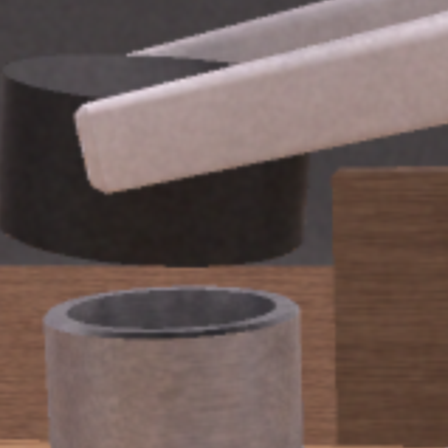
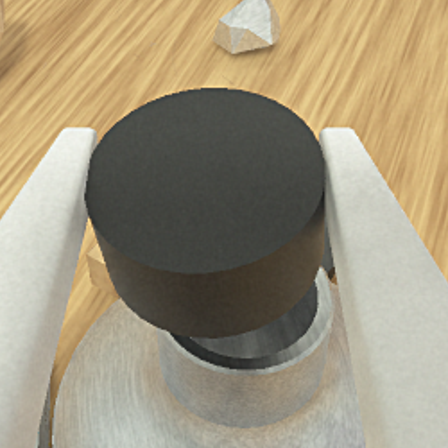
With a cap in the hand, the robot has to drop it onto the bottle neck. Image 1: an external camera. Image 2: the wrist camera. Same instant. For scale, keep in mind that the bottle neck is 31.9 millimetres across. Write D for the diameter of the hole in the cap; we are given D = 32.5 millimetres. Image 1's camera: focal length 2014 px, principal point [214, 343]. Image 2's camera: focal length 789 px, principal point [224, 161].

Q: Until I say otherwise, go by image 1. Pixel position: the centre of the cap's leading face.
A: [150, 230]
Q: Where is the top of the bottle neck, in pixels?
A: [171, 308]
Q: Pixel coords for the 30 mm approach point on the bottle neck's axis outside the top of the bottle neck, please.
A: [162, 64]
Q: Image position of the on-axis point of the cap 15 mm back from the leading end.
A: [157, 106]
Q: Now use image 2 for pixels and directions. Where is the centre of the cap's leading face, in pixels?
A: [214, 241]
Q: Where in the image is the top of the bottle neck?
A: [244, 293]
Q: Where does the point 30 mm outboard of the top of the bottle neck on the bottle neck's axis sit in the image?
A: [249, 172]
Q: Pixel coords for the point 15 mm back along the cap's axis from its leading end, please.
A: [205, 185]
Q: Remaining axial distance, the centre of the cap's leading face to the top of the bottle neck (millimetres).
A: 10.7 mm
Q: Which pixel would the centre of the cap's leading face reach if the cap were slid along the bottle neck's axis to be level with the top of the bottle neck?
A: [214, 280]
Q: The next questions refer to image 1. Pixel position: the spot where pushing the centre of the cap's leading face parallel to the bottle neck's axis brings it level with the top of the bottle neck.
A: [154, 317]
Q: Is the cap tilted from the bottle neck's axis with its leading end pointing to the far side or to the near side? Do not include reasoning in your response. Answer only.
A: Far side
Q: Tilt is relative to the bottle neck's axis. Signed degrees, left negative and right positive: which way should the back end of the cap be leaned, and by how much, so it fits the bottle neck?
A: -5°
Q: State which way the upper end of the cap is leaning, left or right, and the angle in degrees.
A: Right, 5 degrees
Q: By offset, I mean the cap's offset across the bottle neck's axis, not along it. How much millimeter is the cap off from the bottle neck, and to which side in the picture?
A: 2.2 mm to the left
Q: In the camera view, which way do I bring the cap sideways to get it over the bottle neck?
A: To the right
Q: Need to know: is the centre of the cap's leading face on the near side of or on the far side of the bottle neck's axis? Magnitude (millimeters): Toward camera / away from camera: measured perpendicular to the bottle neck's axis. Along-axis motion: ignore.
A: Near side, 5.6 mm
